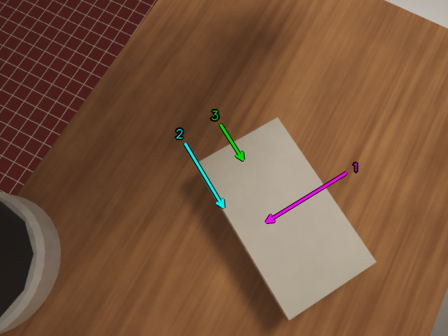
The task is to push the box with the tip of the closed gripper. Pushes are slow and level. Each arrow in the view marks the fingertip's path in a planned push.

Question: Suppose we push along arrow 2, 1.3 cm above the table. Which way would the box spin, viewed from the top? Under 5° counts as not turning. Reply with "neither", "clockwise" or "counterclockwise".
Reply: counterclockwise
